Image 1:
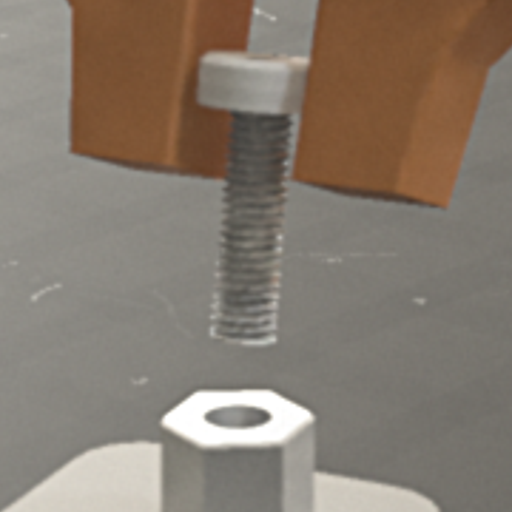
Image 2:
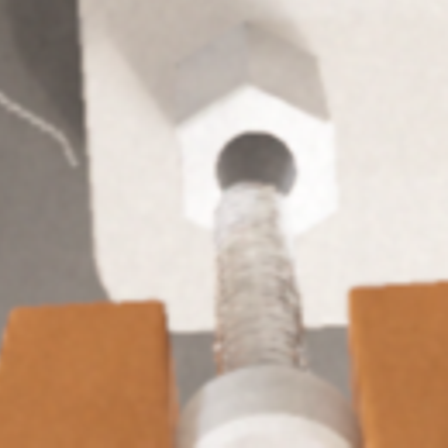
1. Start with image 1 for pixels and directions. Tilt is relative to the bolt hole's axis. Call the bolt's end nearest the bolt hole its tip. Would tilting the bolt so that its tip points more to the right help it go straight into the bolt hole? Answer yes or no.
yes
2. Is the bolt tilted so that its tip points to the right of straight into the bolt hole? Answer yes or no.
no
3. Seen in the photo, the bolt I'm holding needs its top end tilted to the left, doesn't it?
Yes
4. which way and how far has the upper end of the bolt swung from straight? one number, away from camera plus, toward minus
+10°
